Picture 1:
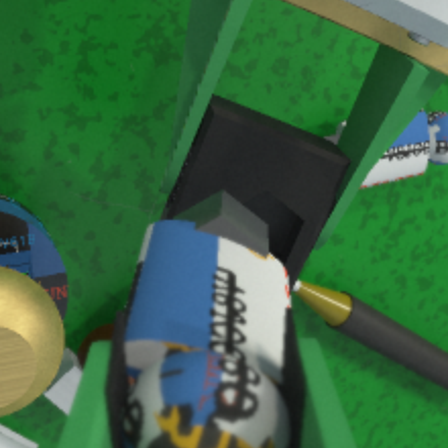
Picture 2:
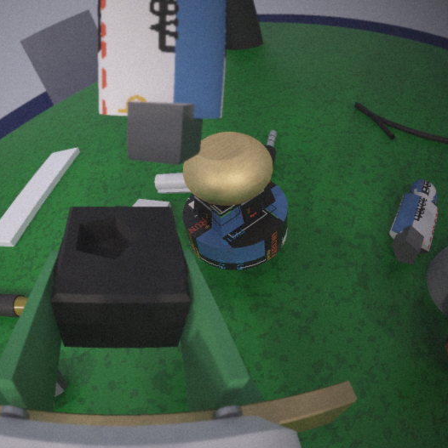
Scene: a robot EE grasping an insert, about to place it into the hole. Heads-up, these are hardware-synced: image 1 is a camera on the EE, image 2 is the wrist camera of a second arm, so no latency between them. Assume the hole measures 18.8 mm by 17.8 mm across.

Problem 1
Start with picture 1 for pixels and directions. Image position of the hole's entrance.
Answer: x=263, y=231

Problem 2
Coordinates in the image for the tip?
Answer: x=219, y=232

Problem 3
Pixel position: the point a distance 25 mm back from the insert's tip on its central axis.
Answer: x=214, y=303

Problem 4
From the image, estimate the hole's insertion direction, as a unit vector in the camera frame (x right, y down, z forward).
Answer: [-0.01, -0.37, 0.93]

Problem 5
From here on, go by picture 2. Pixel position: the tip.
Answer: x=160, y=153

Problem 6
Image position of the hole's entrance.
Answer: x=105, y=236

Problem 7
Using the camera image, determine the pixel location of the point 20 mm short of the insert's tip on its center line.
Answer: x=163, y=63

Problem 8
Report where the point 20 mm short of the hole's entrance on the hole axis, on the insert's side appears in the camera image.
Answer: x=102, y=175

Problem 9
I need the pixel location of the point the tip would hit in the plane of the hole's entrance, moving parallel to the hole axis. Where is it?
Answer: x=152, y=246

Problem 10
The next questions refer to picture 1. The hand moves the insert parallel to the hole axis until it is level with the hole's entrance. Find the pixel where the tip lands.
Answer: x=216, y=194

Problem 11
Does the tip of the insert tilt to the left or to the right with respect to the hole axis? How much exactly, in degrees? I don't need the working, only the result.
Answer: 4.9 degrees right

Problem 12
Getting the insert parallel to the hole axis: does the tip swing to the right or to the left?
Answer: Left

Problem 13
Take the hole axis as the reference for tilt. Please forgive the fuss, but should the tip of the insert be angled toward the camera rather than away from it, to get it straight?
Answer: No

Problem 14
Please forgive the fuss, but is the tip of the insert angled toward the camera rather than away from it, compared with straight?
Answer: Yes

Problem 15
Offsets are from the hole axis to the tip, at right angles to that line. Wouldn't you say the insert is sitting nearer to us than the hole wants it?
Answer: Yes

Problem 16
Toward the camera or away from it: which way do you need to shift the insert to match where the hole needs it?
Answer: Away

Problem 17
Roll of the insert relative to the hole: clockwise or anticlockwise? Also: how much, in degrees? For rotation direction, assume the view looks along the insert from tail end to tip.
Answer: 0.2 degrees clockwise

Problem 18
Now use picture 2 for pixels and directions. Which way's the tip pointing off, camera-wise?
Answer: Toward the camera.

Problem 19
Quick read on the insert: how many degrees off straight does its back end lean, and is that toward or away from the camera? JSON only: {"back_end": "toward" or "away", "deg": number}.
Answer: {"back_end": "away", "deg": 9.2}
